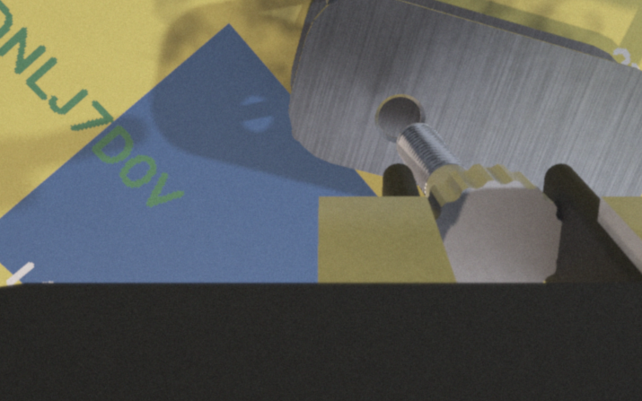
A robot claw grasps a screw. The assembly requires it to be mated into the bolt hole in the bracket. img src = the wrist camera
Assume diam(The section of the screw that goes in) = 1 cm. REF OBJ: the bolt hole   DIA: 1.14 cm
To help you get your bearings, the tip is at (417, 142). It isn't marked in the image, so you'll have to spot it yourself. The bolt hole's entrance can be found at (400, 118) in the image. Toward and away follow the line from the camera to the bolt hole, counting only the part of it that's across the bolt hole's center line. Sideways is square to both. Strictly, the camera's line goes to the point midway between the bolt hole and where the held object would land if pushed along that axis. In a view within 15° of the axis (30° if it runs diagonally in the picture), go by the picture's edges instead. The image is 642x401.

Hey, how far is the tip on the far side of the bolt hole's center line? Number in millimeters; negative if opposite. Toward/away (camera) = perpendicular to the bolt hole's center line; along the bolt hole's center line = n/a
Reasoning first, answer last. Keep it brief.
Tip at (417, 142), bolt hole at (400, 118)
Gap along the axis ≈ 28.9 mm
Pushed straight in, it lands at (401, 109)
Its miss has a component of 8.3 px closer to the camera
Scale that way ≈ 3.65 px/mm
Offset = 8.3 / 3.65 = 2.3 mm
=> -2.3
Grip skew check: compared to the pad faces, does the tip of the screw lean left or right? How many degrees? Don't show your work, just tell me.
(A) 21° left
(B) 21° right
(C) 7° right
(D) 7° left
D
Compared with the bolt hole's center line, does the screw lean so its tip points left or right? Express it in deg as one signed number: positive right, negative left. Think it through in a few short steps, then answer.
Tip at (417, 142)
50 mm back along its center line: (486, 238)
If it were straight, that would be at (460, 234)
The difference has a component of 22.4 px right
At about 6.09 px/mm, that's 22.4 / 6.09 = 3.7 mm
Its rear end leans asin(3.7 / 50) = 4° that way, so its tip points left
=> -4
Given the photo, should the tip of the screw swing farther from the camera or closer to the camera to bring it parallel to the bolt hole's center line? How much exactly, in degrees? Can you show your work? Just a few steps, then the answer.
If it were straight, the screw would be seen about 20° from end-on
It's seen about 23° from end-on
Its rear end leans 23 - 20 = 3° farther from the camera, so its tip points closer to the camera
=> farther, 3°
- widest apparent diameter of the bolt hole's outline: 44 px
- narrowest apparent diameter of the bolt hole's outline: 41 px
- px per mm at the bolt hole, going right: 3.8
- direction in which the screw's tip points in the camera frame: [-0.13, -0.37, 0.92]
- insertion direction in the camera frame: [-0.04, -0.35, 0.94]
